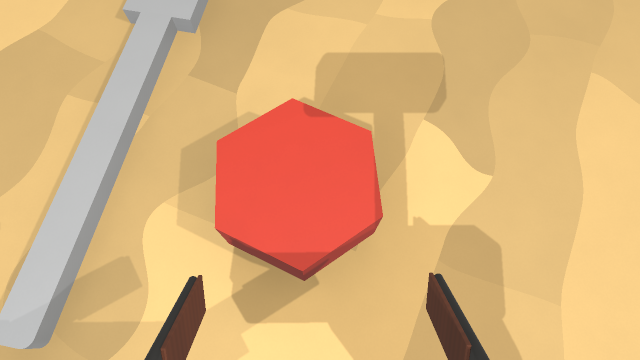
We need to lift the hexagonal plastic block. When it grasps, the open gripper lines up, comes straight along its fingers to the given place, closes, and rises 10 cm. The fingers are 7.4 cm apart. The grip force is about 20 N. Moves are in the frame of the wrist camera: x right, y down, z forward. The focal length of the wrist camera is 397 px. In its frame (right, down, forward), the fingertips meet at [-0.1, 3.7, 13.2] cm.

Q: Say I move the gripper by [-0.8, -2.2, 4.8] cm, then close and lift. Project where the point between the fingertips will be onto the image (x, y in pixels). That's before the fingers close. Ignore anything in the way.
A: [300, 212]

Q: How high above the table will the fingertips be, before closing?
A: 1.3 cm

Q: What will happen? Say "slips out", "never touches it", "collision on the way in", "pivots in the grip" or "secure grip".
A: secure grip
